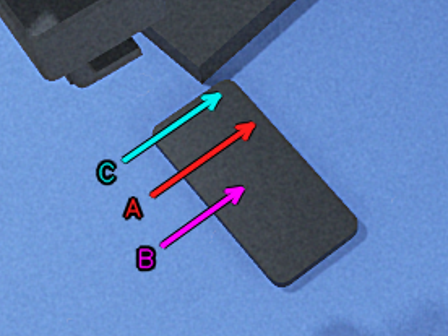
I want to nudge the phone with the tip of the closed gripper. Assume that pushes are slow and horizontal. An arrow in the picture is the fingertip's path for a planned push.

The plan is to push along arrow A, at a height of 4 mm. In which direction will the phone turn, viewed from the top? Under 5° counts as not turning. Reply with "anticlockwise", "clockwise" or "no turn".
clockwise
